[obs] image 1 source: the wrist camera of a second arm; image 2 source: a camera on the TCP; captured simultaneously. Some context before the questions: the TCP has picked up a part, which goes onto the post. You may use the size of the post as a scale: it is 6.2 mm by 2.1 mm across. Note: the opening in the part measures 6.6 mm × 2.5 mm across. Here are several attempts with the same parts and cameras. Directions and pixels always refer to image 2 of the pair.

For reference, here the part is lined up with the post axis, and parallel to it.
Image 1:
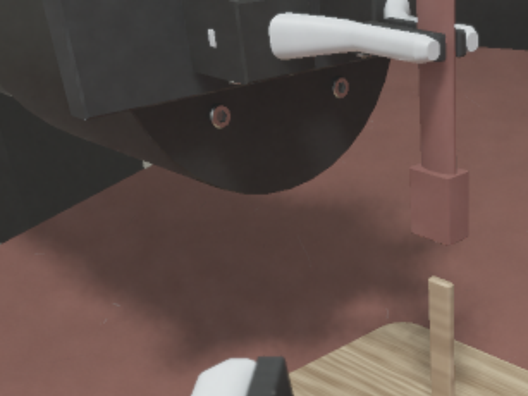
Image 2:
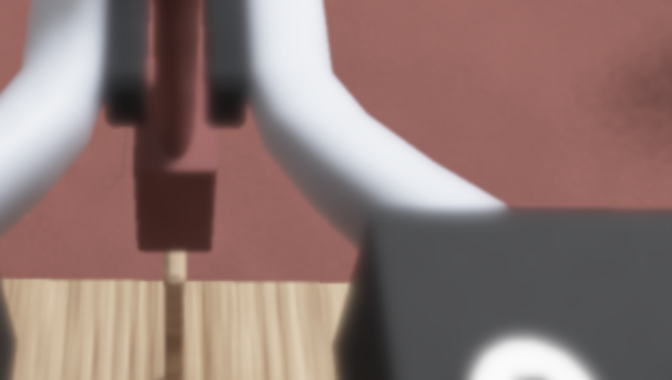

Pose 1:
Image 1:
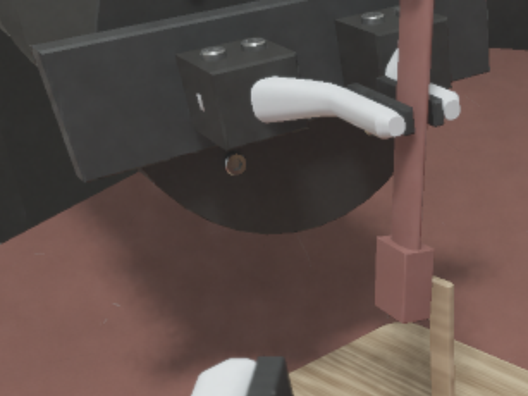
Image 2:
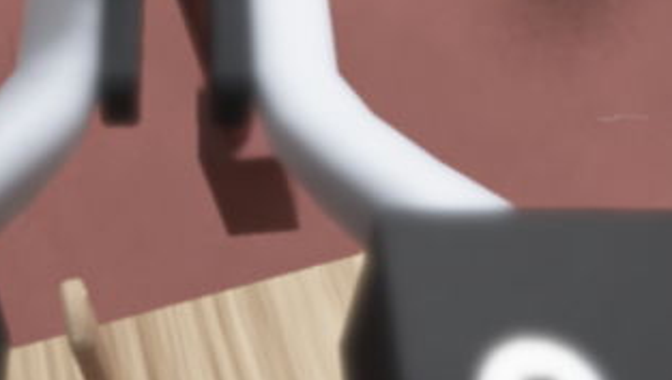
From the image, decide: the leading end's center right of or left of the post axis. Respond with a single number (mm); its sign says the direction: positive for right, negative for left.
18.4
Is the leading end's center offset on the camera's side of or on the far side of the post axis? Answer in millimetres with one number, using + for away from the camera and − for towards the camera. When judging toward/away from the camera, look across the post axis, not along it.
7.4
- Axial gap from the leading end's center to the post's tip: 1.8 mm
